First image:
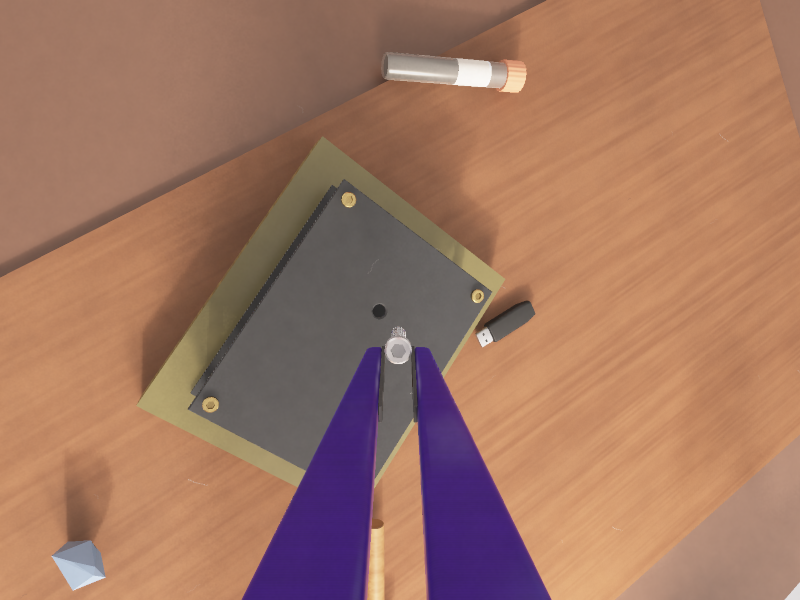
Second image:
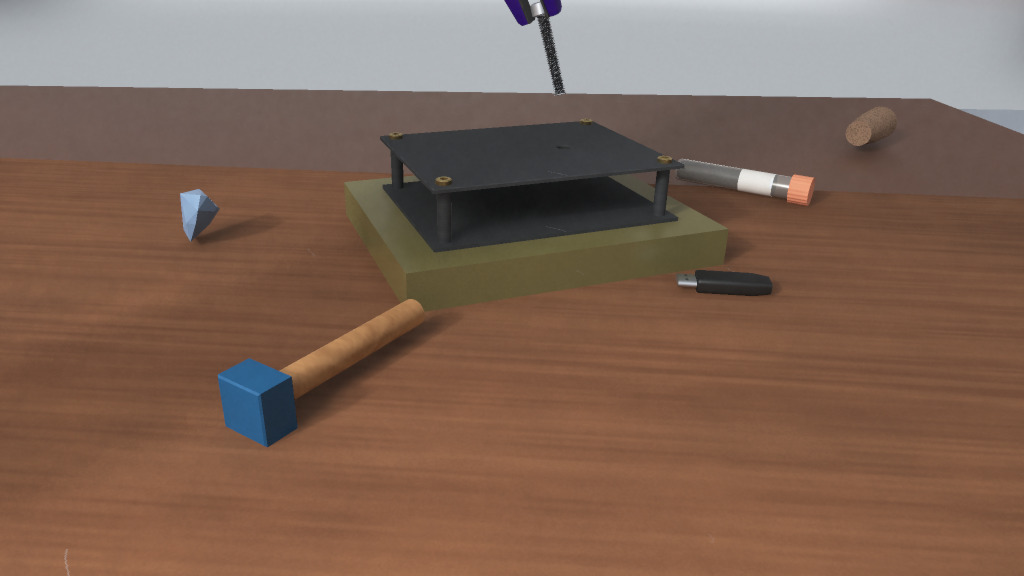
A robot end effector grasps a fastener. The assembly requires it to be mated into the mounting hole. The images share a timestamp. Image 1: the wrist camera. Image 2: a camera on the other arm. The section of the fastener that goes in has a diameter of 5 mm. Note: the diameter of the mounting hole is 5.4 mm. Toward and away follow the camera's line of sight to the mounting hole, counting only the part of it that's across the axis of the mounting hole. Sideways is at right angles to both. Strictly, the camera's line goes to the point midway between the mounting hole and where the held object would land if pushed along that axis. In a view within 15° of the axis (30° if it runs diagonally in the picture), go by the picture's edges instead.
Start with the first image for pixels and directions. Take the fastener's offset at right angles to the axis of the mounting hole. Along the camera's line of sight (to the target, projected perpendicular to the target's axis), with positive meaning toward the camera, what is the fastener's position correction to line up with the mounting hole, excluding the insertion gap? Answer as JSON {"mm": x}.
{"mm": 2.5}
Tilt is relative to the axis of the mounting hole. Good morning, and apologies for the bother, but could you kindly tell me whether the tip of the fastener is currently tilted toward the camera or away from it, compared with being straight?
Away
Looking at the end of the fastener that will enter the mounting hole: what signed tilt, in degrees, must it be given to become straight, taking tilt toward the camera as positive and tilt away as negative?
18.1°
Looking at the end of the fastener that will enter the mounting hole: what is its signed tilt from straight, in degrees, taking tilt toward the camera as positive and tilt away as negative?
-18.1°
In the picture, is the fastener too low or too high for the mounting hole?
It's too low in the picture.
